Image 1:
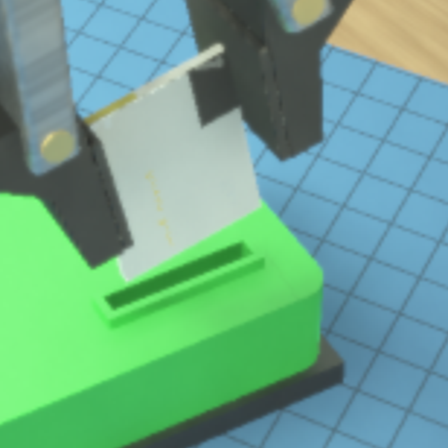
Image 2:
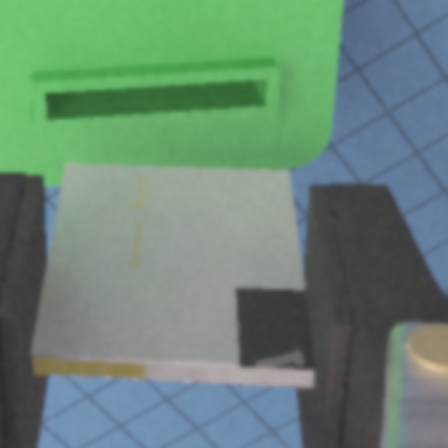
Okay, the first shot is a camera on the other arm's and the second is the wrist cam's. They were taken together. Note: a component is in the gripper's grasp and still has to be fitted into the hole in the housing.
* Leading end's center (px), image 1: (191, 241)
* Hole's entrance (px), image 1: (178, 275)
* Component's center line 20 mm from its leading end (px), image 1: (165, 148)
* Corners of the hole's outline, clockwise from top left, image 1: (102, 296), (242, 240), (254, 253), (112, 310)
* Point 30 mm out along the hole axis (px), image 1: (175, 127)
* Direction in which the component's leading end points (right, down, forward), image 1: [0.26, 0.57, 0.78]
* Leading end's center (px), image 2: (176, 174)
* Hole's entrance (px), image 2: (157, 99)
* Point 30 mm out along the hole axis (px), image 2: (210, 258)
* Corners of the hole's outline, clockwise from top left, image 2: (45, 92), (267, 78), (265, 106), (45, 120)
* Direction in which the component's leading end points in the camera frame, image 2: [0.08, -0.40, 0.91]
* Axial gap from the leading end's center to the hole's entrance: 10.1 mm
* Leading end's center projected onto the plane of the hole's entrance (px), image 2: (160, 126)
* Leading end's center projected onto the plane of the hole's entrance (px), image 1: (192, 288)

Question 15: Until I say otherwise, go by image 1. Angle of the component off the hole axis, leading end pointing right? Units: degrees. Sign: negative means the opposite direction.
10

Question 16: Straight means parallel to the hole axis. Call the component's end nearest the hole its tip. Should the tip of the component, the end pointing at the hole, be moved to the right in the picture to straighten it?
No

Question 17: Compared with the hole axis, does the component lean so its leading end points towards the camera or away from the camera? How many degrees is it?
4 degrees away

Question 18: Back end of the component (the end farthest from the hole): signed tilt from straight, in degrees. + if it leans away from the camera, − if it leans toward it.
-4°

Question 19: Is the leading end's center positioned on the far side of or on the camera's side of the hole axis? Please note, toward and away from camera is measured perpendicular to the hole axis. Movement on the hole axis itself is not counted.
Camera's side

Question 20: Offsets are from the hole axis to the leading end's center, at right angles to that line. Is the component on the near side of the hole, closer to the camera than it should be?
Yes
